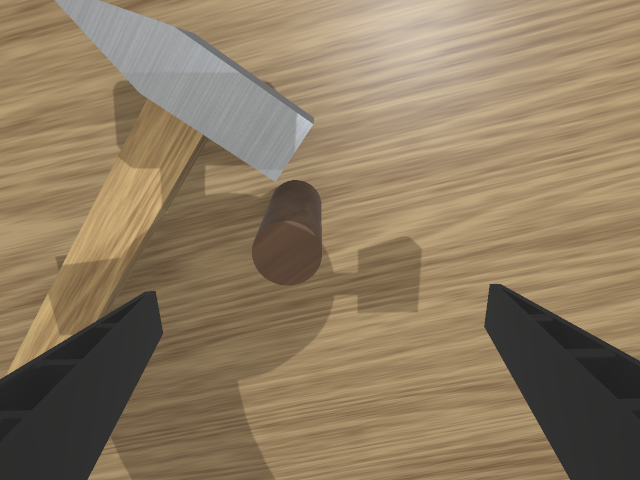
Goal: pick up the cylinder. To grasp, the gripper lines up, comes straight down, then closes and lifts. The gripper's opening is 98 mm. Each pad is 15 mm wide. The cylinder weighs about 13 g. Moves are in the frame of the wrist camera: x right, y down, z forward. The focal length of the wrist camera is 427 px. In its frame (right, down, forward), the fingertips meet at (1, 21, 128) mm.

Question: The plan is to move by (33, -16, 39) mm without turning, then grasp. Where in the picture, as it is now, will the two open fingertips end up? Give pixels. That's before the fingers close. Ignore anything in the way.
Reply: (281, 255) and (532, 250)

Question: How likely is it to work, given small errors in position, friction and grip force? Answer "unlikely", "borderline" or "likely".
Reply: unlikely

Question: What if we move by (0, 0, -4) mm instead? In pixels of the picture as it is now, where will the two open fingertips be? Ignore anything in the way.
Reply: (153, 314) and (492, 307)
